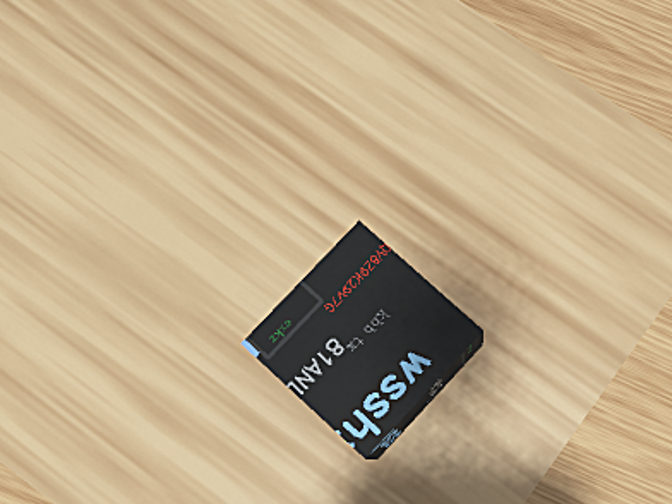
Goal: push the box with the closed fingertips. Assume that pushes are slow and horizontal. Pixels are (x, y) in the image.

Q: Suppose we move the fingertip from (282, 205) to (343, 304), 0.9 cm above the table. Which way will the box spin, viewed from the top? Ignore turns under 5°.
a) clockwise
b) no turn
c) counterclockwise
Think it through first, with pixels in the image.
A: In the image, it goes mostly down.
The center of mass is at (368, 344).
The push's line passes through the center of mass.
Pushing down, through the center of mass, slides it with almost no turn.
Answer: b
